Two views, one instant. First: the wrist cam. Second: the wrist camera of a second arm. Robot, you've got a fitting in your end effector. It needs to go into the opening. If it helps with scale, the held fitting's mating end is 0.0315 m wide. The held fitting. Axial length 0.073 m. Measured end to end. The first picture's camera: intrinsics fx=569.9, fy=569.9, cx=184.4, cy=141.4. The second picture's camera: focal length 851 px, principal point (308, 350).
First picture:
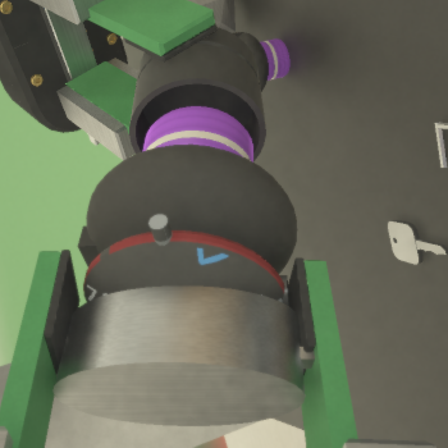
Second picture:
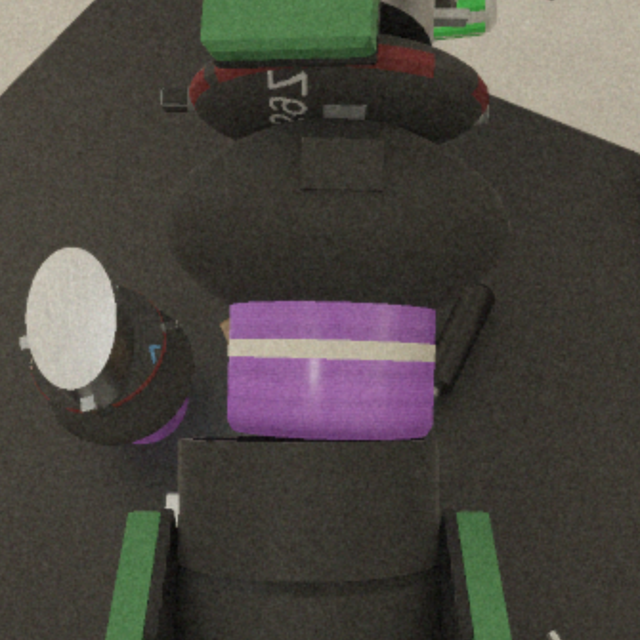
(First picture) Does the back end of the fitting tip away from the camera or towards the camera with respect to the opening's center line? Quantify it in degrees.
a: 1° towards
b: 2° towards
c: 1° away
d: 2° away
d
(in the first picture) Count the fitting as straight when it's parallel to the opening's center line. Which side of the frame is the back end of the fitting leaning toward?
Left
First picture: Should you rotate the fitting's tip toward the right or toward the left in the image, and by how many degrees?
Toward the left, 3°
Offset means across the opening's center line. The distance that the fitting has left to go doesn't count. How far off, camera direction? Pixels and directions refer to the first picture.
3.2 mm too far from the camera.
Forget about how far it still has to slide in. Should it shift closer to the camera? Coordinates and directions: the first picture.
Yes
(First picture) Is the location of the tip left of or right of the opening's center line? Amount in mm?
0.5 mm right
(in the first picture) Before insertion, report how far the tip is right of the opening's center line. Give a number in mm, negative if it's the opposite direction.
0.5
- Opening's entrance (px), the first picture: (197, 135)
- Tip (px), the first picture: (198, 146)
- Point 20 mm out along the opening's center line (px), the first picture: (196, 183)
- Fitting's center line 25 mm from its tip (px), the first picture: (192, 212)
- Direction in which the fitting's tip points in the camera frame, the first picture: [0.08, -0.67, 0.74]
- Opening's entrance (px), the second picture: (308, 438)
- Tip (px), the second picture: (329, 430)
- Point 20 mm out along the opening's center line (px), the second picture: (308, 310)
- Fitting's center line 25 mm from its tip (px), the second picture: (333, 269)
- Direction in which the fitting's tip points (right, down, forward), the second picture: [-0.03, 1.00, -0.01]
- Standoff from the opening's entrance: 1.2 mm
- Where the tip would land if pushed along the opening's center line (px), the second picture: (329, 438)
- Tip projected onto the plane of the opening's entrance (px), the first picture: (198, 143)
